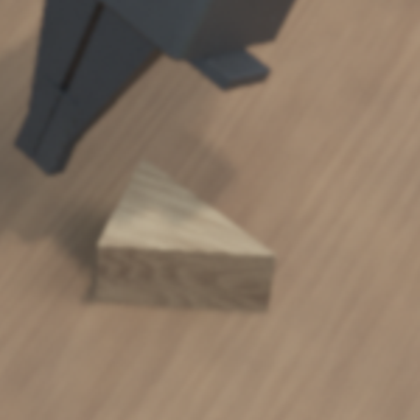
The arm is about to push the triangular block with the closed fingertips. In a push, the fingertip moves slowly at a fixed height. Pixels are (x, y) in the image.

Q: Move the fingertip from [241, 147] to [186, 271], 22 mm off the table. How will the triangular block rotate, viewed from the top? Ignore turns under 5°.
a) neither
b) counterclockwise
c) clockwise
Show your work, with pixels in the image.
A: In the image, it goes mostly down.
The center of mass is at [170, 248]. Projected to the push's height, it's at [170, 242].
The push's line passes right of the center of mass.
Pushing down, right of the center of mass, turns it clockwise.
Answer: c
